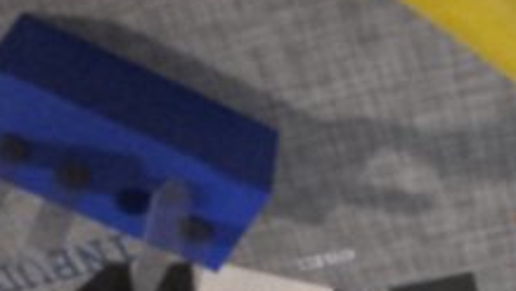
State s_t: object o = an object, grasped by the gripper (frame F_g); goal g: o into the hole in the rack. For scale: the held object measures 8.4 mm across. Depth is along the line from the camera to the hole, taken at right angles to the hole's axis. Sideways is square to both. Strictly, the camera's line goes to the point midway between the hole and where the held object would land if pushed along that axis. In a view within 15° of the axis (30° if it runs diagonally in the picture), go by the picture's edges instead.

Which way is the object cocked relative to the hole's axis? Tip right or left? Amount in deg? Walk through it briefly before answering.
Tip at [176, 179]
30 mm back along its center line: [156, 272]
If it were straight, that would be at [152, 267]
The difference has a component of 4.6 px right
At about 4.85 px/mm, that's 4.6 / 4.85 = 0.9 mm
Its rear end leans asin(0.9 / 30) = 2° that way, so its tip points left
So: left, 2°
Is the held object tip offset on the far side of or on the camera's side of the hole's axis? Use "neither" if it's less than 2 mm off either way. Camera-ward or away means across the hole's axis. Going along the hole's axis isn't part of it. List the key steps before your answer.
Tip at [176, 179], hole at [133, 203]
Gap along the axis ≈ 7.3 mm
Pushed straight in, it lands at [182, 160]
Its miss has a component of 54.6 px towards the camera
Scale that way ≈ 3.18 px/mm
Offset = 54.6 / 3.18 = 17.2 mm
So: camera's side
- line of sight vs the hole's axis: 41°
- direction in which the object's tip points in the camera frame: [0.00, -0.73, 0.69]
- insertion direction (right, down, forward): [0.02, -0.69, 0.72]
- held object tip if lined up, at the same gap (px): [127, 222]
